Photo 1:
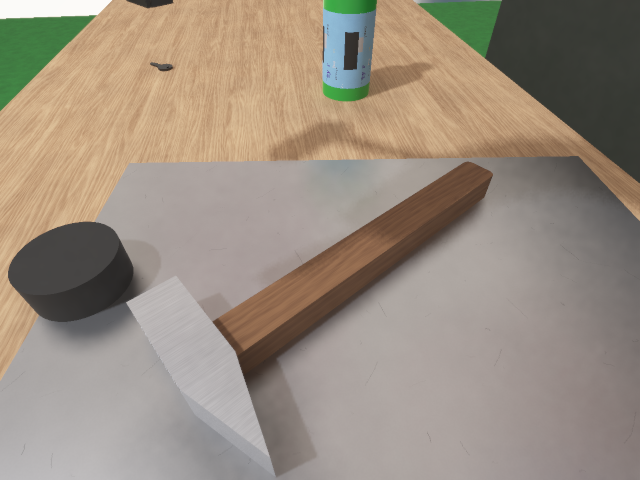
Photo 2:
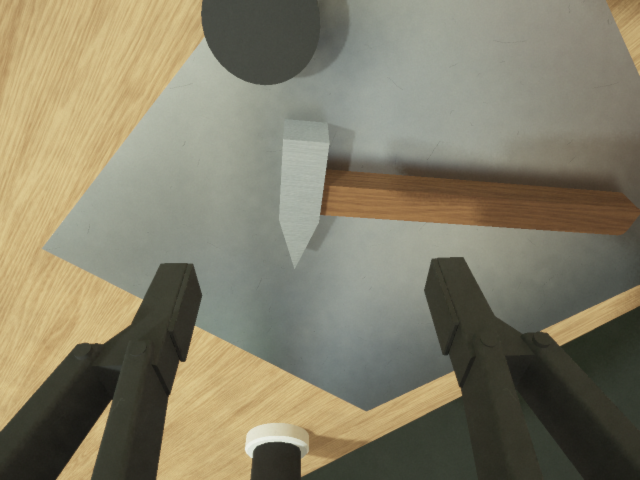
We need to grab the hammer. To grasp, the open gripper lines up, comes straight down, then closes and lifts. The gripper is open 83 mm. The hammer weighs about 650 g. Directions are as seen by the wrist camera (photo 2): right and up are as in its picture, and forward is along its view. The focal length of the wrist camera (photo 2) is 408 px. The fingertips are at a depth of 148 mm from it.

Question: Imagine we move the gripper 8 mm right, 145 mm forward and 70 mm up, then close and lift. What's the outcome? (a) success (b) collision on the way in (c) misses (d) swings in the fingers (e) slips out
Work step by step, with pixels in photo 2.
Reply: Open fingertips: [269, 162] and [385, 160]
Their height above the table: 2 mm
Way in: clear.
The fingers overlap it by 27 mm from their tips.
Width at the pads: 31 mm
Once gripped, the pads press on it about 5° from head-on.
Weight: about 650 g
Center of mass: [324, 190], 19 mm horizontally from the middle of where it's gripped
The pads can hold that.
Answer: a
